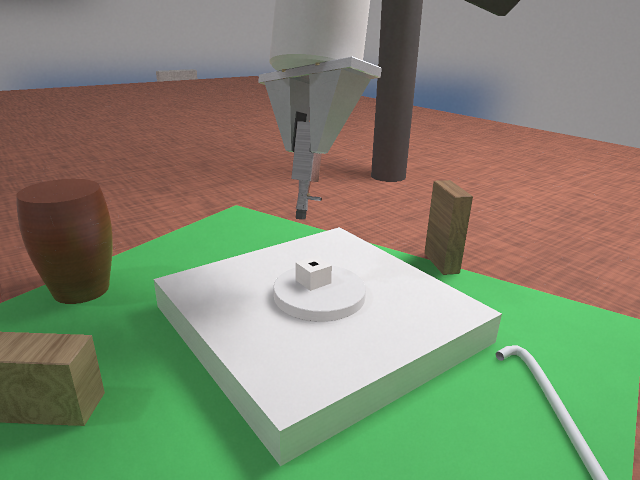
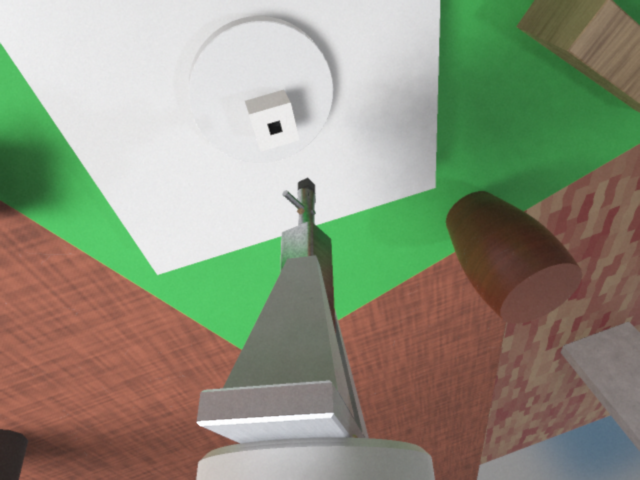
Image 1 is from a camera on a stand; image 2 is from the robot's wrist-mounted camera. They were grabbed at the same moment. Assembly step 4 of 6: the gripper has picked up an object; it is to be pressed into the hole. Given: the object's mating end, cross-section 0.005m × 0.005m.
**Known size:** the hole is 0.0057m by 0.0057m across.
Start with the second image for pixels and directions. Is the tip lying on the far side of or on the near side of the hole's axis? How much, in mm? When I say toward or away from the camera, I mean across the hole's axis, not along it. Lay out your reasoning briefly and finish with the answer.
The second image: tip at (306, 182), hole at (275, 127)
The first image: tip at (300, 219), hole at (313, 263)
Let g be the gap along the axis, d the offset away from the second image's camera, and s the offset to the right in the second image
s ≈ 3.2 mm
In the second image it looks 22.9 mm out along the axis: 0.47 g + 0.88 d - 0.02 s = 22.9
In the first image it looks 29.0 mm out along the axis: 0.89 g + 0.34 d - 0.32 s = 29.0
Solving: g = 29.9 mm, d = 10.1 mm
Answer: Far side, 10.1 mm
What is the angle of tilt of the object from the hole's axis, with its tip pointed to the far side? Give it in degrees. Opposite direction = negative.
-10
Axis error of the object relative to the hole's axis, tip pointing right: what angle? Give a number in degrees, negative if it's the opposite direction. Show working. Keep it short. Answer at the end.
Tip at (306, 182)
30 mm back along its center line: (306, 248)
If it were straight, that would be at (327, 231)
The difference has a component of 25.8 px left
At about 2.96 px/mm, that's 25.8 / 2.96 = 8.7 mm
Its tail end leans asin(8.7 / 30) = 17° that way, so its tip points right
Answer: 17
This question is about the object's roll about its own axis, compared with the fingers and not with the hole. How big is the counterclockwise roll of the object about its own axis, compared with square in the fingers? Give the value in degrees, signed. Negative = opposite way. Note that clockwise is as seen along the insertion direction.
22
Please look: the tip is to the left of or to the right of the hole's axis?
Right
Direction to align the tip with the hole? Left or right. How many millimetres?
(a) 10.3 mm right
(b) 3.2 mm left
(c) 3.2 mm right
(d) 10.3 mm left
b
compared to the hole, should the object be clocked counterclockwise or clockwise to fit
clockwise
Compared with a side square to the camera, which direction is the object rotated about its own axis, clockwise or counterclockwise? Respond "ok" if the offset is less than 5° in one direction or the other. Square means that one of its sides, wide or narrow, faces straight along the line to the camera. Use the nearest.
Counterclockwise
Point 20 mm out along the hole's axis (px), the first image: (314, 236)
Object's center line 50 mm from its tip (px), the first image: (309, 142)
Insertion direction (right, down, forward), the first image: [-0.02, 0.90, 0.43]
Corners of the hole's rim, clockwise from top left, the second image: (266, 123), (280, 119), (283, 132), (270, 135)
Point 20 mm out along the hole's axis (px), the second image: (284, 151)
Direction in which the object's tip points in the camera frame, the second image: [-0.02, -0.83, 0.56]
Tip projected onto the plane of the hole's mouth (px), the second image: (290, 144)
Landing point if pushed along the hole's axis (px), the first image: (300, 260)
